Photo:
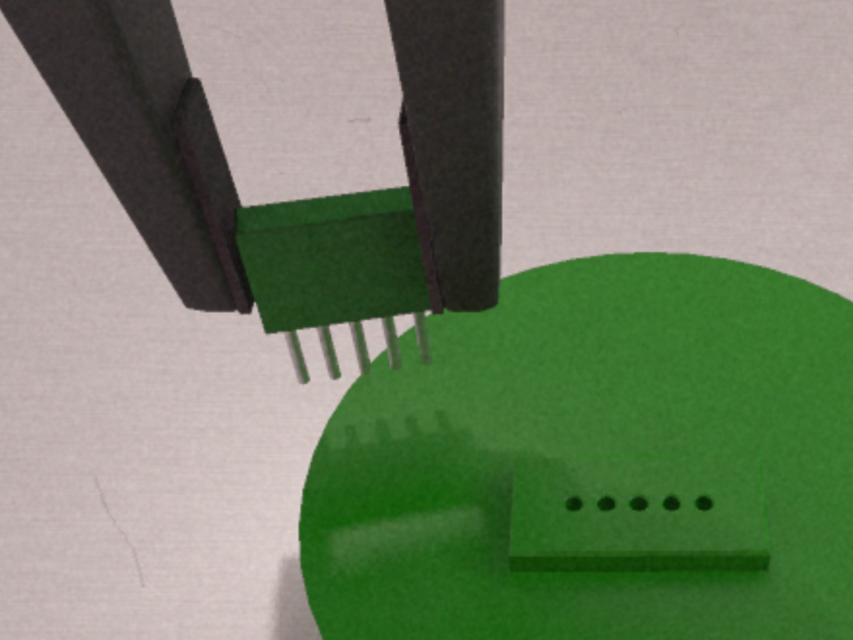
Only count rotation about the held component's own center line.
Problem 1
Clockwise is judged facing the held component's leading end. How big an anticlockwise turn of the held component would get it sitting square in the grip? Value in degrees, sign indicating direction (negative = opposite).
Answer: 12.8
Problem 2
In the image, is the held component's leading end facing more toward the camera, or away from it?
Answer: away
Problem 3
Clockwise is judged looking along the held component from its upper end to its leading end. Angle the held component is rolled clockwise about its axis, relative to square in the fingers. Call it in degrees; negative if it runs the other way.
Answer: -12.8
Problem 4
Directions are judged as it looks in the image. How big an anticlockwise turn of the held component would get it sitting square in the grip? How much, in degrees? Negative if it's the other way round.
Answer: -12.8
